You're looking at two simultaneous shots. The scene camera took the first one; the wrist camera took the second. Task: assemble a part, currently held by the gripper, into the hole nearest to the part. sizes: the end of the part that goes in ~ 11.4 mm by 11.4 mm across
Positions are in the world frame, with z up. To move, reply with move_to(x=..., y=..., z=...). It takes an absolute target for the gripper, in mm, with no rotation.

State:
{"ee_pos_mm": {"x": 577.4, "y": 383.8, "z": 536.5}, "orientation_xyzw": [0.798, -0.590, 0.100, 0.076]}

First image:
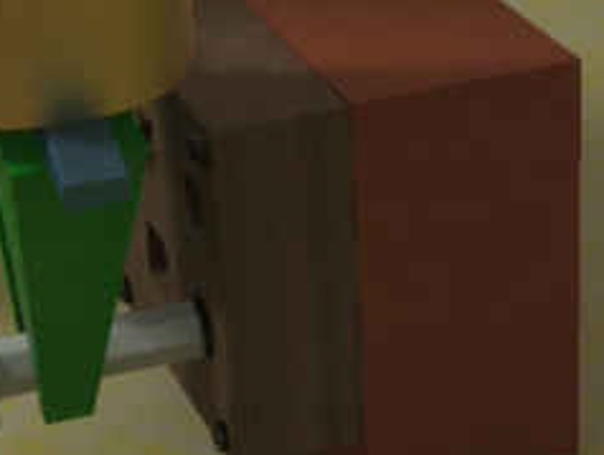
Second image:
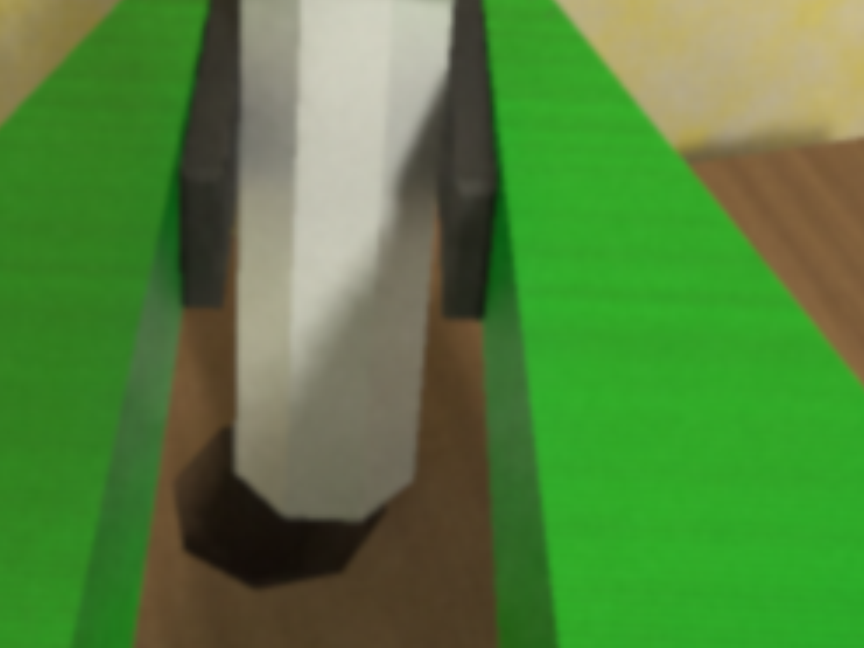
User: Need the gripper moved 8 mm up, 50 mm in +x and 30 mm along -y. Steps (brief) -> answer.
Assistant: Now at {"x": 577.4, "y": 383.8, "z": 536.5}
Move by {"x": 50.0, "y": -30.0, "z": 8.0}
x: 577.4 + 50.0 = 627.4
y: 383.8 - 30.0 = 353.8
z: 536.5 + 8.0 = 544.5
Final answer: move_to(x=627.4, y=353.8, z=544.5)

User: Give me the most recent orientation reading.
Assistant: [0.798, -0.590, 0.100, 0.076]
